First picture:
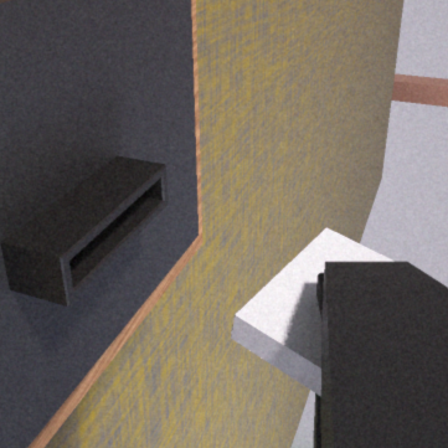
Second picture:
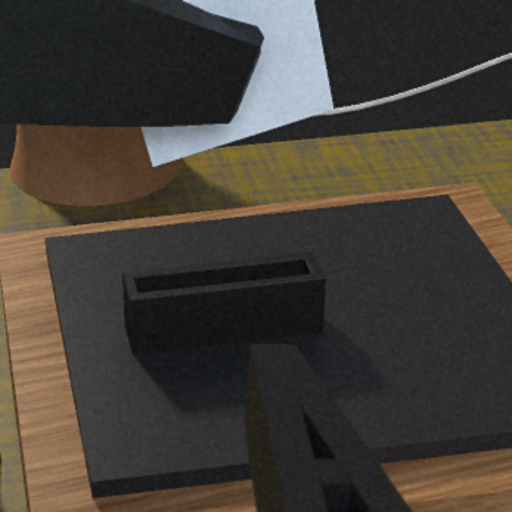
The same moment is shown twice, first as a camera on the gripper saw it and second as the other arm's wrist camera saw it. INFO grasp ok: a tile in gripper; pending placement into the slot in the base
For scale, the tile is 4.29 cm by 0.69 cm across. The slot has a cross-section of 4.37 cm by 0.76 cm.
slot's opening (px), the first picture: (123, 226)
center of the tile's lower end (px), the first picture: (283, 276)
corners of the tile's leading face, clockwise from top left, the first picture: (234, 314), (326, 227), (320, 247), (230, 337)
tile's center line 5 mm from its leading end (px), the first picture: (301, 286)
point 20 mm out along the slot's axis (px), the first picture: (194, 242)
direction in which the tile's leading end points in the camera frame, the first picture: [-0.81, -0.38, 0.45]
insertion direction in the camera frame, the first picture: [-0.93, -0.15, 0.33]
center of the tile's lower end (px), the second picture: (239, 130)
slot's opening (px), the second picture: (222, 274)
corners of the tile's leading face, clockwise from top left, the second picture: (148, 150), (325, 93), (333, 109), (153, 167)
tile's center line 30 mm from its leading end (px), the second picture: (212, 20)
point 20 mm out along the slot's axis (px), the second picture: (223, 204)
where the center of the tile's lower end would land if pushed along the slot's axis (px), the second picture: (238, 285)
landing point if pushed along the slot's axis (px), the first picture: (130, 241)
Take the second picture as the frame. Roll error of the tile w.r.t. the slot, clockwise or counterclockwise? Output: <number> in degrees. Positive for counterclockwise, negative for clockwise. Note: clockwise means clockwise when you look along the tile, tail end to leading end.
0
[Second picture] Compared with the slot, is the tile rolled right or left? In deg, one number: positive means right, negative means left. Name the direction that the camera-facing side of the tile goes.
0
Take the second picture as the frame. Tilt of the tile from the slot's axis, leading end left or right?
right
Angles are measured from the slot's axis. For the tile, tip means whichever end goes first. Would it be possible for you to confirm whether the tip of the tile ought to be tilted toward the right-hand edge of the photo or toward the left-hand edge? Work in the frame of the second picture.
It ought to be tilted toward the left-hand edge.
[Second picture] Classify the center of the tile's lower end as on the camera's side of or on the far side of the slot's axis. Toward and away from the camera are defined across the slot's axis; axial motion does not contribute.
camera's side
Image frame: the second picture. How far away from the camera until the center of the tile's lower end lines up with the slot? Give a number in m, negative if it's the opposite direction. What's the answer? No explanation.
0.0055
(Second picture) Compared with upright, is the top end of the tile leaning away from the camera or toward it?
toward
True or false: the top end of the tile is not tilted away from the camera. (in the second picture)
True
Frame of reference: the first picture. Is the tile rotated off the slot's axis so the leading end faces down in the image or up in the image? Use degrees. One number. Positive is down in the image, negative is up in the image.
-15
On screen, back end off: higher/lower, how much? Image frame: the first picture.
Lower, 15°
